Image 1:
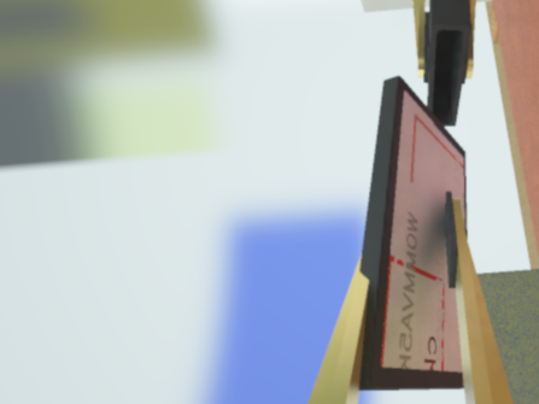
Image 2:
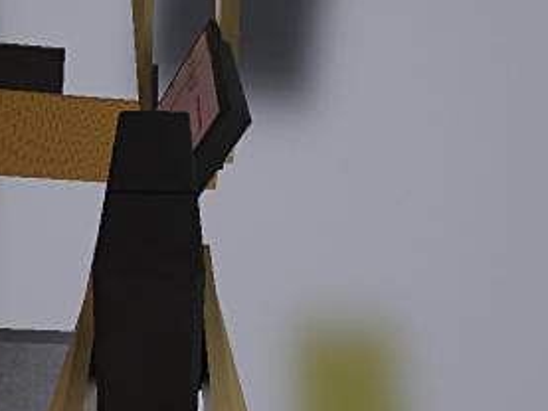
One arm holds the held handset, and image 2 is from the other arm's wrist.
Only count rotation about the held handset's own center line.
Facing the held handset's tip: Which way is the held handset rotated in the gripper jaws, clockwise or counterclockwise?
clockwise
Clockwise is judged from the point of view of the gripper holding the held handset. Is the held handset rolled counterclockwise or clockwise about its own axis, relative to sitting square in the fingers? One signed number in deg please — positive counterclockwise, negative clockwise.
29
